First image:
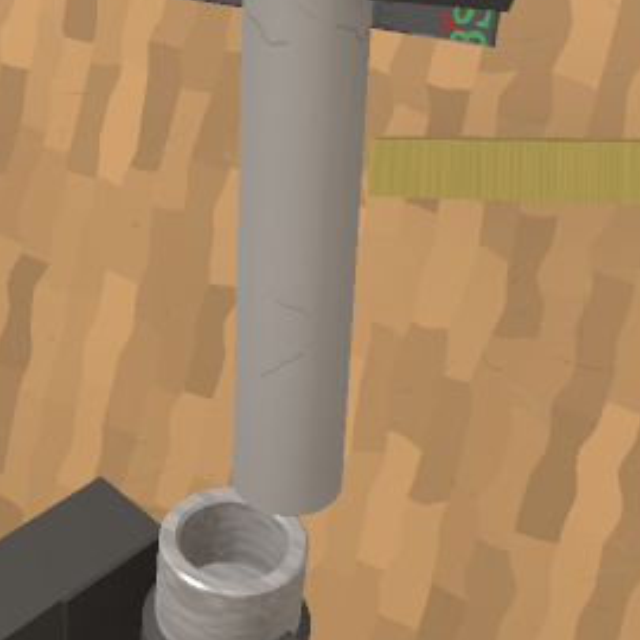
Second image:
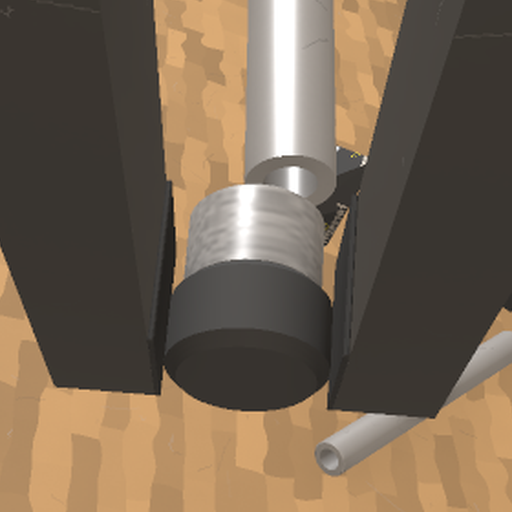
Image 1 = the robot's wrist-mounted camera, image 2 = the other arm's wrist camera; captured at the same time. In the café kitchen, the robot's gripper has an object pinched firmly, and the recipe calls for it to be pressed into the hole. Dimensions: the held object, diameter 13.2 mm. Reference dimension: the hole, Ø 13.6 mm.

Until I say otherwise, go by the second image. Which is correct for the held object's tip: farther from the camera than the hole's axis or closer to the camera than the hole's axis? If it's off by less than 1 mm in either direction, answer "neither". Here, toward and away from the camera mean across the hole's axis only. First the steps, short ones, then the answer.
The second image: tip at (290, 184), hole at (256, 225)
The first image: tip at (287, 478), hole at (234, 536)
Let g be the gap along the axis, d the offset away from the second image's camera, and s the offset to the right in the second image
s ≈ 4.3 mm
In the second image it looks 6.0 mm out along the axis: 0.81 g - 0.58 d + 0.01 s = 6.0
In the first image it looks 7.1 mm out along the axis: 0.74 g + 0.49 d - 0.46 s = 7.1
Solving: g = 9.9 mm, d = 3.6 mm
So: farther
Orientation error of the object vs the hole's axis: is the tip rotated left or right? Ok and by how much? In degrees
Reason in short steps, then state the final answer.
Tip at (290, 184)
30 mm back along its center line: (290, 20)
If it were straight, that would be at (299, 24)
The difference has a component of 9.1 px left
At about 6.48 px/mm, that's 9.1 / 6.48 = 1.4 mm
Its rear end leans asin(1.4 / 30) = 3° that way, so its tip points right
So: right, 3°
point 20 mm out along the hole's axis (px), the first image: (246, 404)
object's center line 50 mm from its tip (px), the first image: (303, 96)
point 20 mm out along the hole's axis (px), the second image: (265, 109)
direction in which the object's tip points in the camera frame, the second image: [-0.03, 0.94, -0.34]
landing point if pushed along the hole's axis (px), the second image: (286, 242)
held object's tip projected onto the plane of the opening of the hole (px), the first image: (280, 542)
